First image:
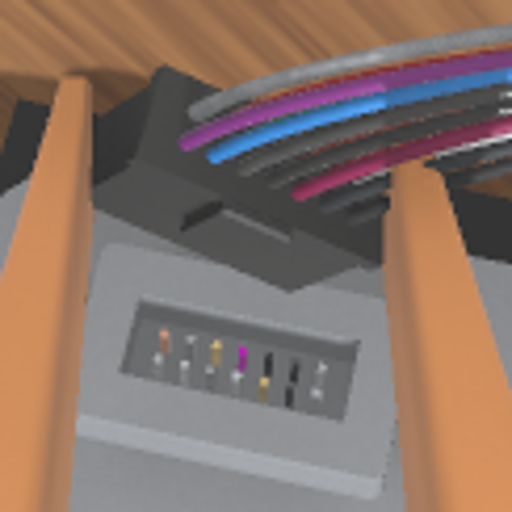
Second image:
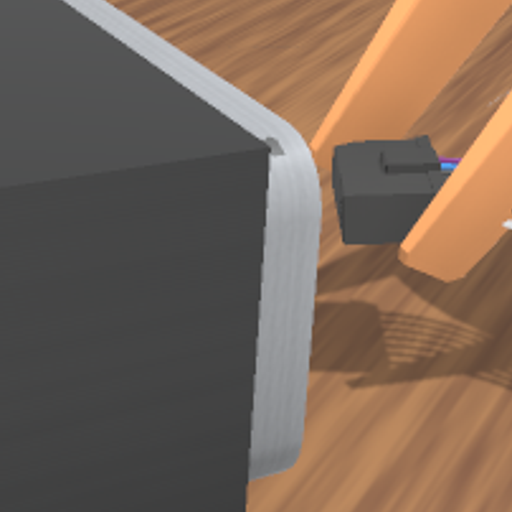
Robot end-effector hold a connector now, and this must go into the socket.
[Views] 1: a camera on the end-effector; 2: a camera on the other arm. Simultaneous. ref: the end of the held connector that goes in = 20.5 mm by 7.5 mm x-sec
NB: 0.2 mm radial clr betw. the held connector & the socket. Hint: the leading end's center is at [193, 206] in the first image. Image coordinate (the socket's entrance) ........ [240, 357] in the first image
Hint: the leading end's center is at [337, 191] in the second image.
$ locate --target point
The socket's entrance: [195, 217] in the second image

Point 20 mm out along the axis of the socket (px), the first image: [241, 268]
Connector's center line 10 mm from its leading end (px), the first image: [247, 179]
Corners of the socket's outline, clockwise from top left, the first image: [139, 293], [360, 340], [343, 422], [118, 373]
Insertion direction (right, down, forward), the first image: [0.00, 0.55, 0.84]
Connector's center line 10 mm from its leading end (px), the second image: [405, 189]
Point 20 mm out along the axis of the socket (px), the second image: [322, 195]
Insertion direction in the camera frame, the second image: [-0.86, 0.12, -0.50]
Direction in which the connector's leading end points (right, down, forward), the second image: [-1.00, 0.03, -0.04]
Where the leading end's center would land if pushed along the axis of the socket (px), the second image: [179, 218]
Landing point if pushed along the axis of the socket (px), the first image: [196, 324]

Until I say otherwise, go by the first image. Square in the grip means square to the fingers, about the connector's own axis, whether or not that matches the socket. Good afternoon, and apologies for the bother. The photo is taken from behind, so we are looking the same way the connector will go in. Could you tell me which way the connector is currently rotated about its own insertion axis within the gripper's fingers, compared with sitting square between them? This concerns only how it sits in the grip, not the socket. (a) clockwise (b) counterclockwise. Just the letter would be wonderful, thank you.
a

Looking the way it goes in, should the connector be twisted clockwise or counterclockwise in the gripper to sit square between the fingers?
It should be twisted counterclockwise in the gripper.

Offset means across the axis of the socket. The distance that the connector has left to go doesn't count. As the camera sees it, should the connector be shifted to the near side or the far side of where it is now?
the near side

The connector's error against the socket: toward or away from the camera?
Away

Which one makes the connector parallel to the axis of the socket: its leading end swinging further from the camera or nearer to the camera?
Nearer

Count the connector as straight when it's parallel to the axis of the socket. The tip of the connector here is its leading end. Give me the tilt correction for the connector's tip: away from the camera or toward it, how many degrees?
Toward the camera, 12°

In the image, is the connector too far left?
Yes

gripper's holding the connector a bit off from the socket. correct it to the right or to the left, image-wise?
to the right

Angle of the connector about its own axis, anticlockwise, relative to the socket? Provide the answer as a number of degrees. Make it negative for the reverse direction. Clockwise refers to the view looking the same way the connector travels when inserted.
-1

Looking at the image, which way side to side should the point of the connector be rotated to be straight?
Right

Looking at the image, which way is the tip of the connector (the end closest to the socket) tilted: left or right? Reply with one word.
left
